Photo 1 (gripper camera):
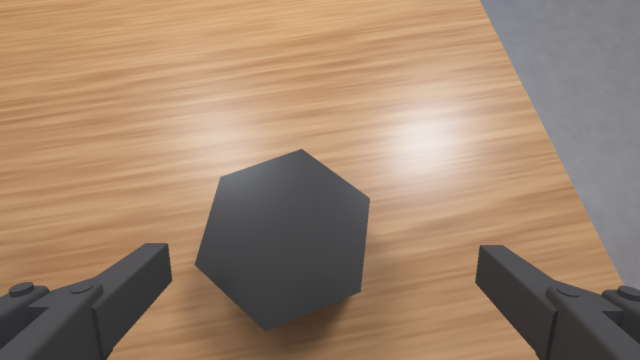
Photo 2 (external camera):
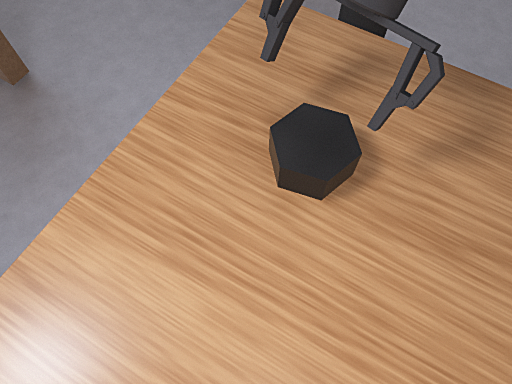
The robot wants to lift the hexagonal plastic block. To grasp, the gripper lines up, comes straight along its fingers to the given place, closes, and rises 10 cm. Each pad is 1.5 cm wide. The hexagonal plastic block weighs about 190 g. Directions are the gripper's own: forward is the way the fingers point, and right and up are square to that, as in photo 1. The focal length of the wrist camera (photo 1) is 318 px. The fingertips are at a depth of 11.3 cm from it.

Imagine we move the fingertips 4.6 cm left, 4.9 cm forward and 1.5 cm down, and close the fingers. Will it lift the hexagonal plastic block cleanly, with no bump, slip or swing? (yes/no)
no

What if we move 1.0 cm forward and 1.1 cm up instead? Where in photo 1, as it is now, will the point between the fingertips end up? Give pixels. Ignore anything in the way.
[323, 223]

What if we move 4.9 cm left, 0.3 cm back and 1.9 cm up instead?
[175, 214]

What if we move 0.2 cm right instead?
[329, 263]

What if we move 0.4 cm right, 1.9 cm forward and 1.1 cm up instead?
[332, 215]
